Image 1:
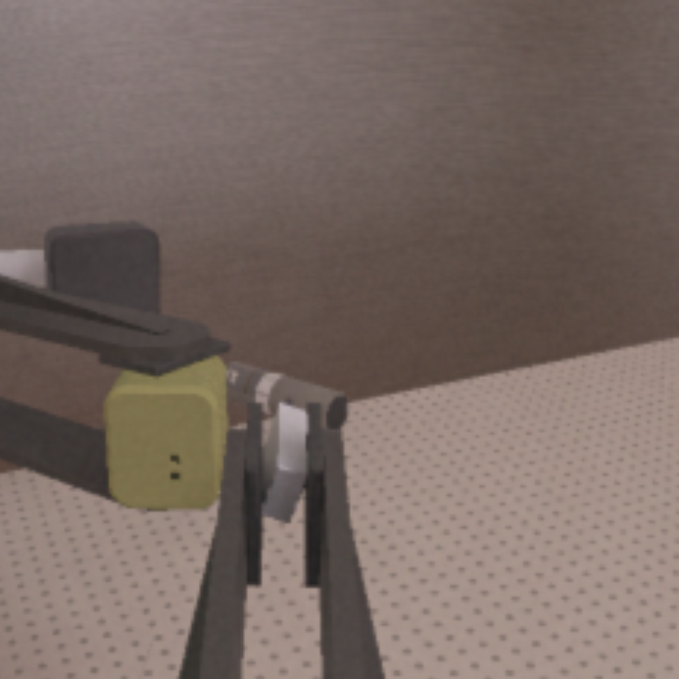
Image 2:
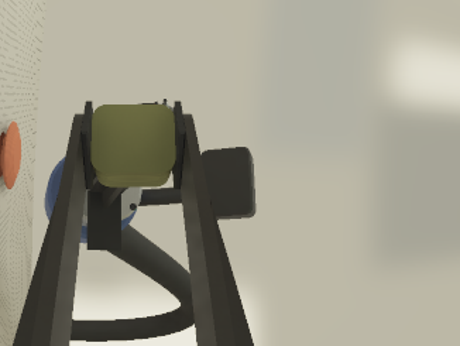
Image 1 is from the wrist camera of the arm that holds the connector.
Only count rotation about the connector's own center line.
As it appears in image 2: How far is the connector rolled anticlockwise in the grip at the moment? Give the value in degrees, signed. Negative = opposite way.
+19
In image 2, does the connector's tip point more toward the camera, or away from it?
Toward
